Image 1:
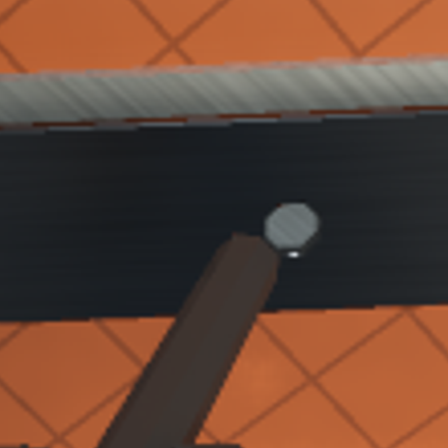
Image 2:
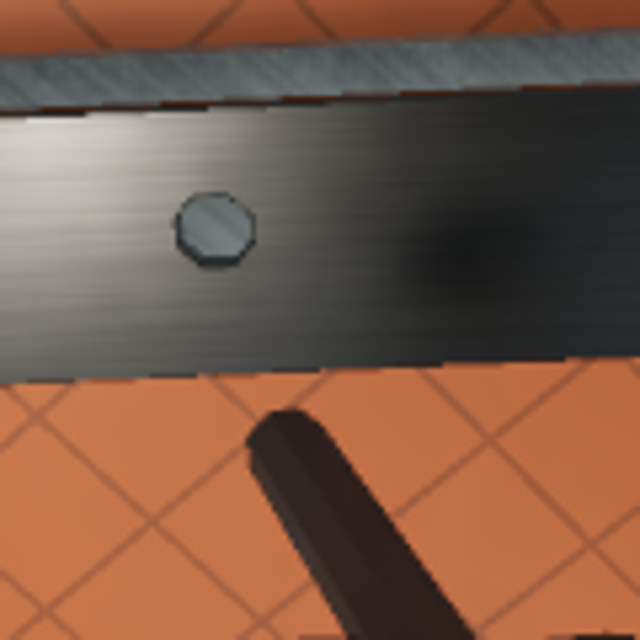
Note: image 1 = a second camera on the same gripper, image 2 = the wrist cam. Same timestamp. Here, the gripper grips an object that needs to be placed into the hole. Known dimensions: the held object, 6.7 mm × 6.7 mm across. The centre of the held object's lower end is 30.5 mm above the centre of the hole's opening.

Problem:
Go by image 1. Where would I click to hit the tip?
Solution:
[248, 263]
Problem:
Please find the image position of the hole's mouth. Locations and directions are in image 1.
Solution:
[292, 229]
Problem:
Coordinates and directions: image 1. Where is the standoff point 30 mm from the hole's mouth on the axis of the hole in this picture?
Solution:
[329, 333]
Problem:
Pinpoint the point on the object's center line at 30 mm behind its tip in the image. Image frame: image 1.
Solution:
[168, 405]
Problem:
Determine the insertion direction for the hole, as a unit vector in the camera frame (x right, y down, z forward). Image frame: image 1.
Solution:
[-0.01, -0.40, 0.92]
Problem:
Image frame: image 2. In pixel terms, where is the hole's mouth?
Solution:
[214, 231]
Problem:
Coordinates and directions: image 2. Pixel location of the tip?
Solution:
[285, 446]
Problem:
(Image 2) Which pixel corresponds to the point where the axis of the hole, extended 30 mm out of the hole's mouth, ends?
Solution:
[165, 346]
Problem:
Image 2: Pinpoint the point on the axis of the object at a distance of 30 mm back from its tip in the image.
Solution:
[391, 609]
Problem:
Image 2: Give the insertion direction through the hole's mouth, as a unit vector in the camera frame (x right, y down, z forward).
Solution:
[-0.01, -0.40, 0.92]
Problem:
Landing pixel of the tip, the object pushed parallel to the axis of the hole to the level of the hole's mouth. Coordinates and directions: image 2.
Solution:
[314, 314]
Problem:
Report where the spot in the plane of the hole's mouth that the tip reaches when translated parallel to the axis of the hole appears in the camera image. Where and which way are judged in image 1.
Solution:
[224, 167]
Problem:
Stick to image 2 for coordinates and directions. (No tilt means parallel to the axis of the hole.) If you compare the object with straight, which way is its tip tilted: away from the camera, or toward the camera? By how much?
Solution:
Away from the camera, 8.8 degrees
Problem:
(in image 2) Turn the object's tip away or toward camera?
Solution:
toward
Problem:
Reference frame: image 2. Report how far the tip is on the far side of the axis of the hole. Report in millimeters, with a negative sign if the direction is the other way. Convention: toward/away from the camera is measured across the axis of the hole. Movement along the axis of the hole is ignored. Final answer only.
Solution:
5.3
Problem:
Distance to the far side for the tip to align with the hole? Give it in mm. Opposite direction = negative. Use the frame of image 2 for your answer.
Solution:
-5.3
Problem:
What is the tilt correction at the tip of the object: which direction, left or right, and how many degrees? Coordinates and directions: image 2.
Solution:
Right, 17.6°
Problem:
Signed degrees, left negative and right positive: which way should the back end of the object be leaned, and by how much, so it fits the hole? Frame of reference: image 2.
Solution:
-17.6°
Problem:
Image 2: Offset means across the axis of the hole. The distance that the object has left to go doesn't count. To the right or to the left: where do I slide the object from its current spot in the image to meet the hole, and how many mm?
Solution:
To the left, 12.0 mm
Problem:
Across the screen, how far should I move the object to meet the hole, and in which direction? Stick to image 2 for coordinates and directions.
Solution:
12.0 mm to the left
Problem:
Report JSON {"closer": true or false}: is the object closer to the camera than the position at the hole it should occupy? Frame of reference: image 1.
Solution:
{"closer": true}
